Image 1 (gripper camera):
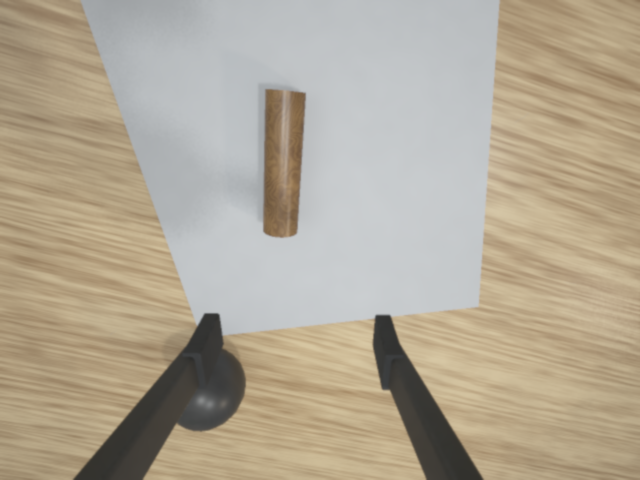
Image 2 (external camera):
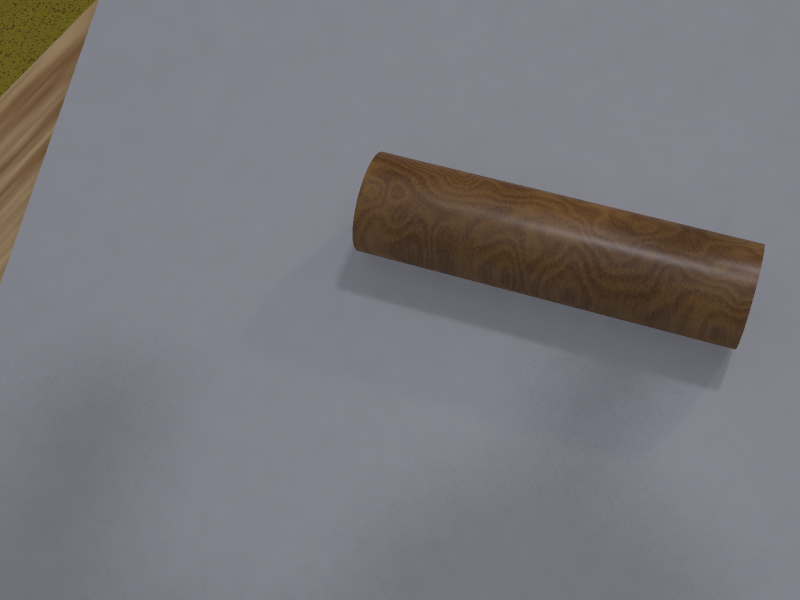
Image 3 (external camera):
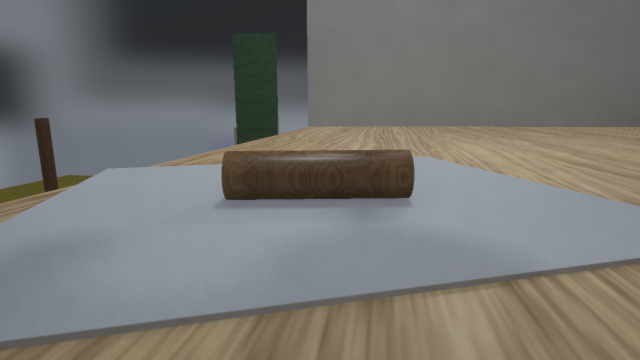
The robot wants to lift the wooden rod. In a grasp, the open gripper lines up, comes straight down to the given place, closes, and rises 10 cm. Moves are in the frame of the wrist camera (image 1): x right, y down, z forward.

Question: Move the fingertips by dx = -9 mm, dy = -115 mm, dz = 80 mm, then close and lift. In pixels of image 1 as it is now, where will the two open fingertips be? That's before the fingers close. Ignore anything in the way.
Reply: [243, 141] and [342, 142]

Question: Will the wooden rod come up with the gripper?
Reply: No.
